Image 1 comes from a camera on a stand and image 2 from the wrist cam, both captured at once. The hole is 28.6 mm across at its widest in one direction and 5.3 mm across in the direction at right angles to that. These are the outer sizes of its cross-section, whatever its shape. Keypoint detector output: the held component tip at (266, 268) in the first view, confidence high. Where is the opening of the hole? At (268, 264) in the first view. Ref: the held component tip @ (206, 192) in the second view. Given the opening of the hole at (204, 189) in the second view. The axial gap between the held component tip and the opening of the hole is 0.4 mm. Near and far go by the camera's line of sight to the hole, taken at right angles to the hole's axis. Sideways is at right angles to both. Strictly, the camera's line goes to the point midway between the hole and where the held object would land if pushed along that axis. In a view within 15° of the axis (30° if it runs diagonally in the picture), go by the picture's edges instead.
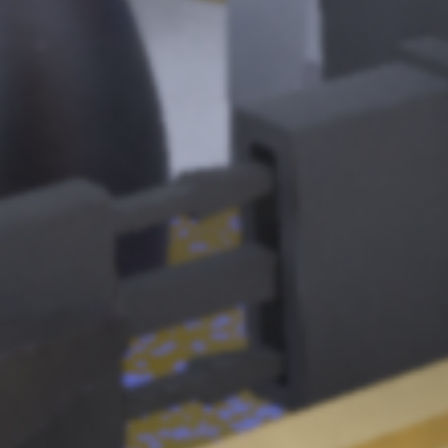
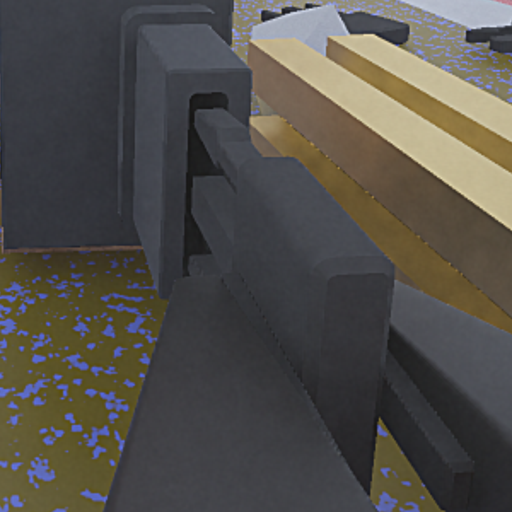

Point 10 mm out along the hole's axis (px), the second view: (224, 225)
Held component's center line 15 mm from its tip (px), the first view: (158, 300)
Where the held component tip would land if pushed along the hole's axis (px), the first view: (269, 267)

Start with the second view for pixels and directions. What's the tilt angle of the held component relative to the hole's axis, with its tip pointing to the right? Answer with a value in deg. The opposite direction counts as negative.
-1.2

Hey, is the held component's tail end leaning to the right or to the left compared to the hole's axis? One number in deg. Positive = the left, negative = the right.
-1.2
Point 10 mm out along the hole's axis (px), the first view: (195, 285)

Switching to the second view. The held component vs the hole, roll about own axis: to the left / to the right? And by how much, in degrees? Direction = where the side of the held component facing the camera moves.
0.0 degrees
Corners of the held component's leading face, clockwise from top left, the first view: (250, 159), (272, 168), (283, 376), (261, 366)
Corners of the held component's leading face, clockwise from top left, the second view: (194, 109), (225, 108), (217, 271), (187, 272)
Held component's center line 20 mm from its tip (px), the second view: (253, 272)
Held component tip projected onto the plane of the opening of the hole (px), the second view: (205, 191)
